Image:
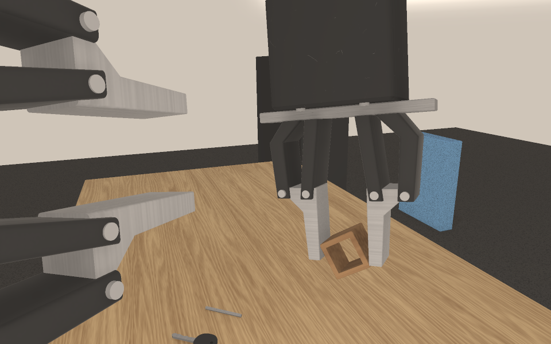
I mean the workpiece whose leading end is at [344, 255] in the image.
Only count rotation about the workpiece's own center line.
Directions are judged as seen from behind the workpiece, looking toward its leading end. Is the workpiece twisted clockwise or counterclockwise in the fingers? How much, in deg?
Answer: clockwise, 26°
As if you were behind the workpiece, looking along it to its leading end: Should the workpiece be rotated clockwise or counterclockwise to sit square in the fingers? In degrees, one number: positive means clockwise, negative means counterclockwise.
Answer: -26
